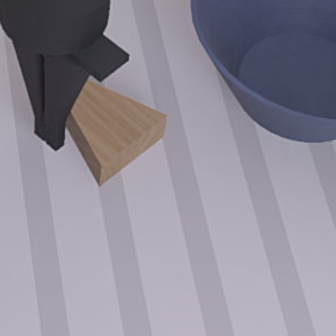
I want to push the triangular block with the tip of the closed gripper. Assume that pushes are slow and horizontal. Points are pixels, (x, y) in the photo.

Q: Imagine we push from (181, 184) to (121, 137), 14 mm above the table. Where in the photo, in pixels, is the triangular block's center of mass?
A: (101, 123)

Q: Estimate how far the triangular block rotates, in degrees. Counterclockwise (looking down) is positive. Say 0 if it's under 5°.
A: 0
